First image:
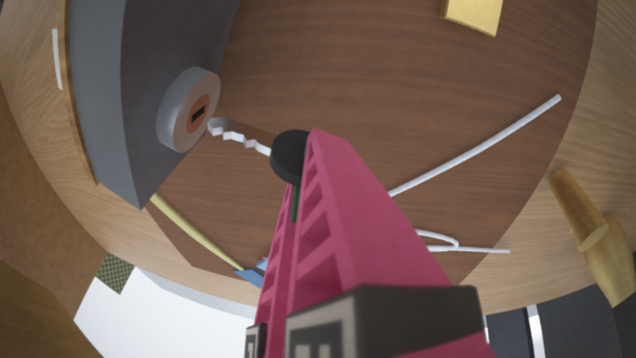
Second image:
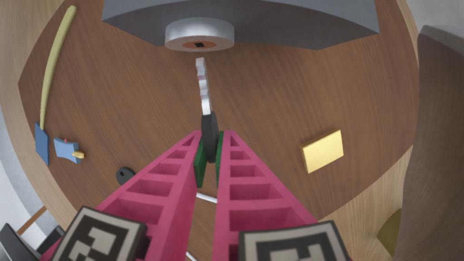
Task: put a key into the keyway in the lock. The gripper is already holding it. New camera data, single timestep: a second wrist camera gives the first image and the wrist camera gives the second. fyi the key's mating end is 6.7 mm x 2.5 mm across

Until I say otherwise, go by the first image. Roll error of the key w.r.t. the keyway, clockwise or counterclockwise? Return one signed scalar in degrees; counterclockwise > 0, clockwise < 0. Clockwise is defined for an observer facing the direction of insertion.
1.9
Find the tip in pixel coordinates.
(209, 123)
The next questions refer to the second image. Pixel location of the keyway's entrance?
(199, 45)
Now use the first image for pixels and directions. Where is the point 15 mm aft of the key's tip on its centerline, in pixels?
(257, 139)
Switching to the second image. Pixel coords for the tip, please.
(200, 58)
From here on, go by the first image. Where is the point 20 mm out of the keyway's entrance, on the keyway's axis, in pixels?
(256, 141)
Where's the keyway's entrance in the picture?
(198, 113)
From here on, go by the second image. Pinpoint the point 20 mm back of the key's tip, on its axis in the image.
(208, 113)
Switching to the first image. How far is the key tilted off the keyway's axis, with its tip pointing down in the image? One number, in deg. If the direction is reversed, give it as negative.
6.0
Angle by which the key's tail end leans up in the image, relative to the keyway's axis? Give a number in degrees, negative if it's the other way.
6.0
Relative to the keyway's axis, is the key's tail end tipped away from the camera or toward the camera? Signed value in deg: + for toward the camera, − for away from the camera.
4.8
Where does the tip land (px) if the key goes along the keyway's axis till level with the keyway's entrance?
(193, 115)
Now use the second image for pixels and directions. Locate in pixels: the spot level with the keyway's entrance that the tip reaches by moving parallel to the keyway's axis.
(200, 43)
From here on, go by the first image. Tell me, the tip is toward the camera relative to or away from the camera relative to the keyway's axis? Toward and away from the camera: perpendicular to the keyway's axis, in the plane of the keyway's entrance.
Toward
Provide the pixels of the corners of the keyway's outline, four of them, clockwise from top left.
(191, 115), (205, 104), (204, 112), (190, 123)
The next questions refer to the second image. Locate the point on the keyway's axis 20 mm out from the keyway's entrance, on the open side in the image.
(199, 98)
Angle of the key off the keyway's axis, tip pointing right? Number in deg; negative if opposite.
-7.7
